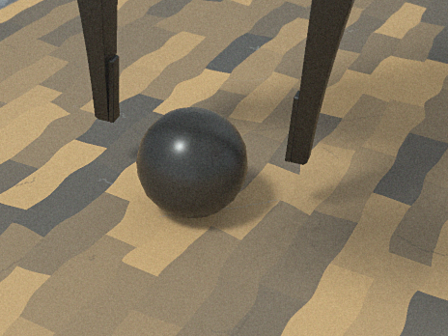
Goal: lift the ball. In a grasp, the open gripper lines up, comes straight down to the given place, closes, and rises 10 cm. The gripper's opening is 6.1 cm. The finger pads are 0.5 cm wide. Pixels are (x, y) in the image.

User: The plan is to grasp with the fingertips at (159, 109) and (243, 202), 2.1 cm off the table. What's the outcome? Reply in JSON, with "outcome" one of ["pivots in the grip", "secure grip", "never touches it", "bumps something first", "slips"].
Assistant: {"outcome": "secure grip"}
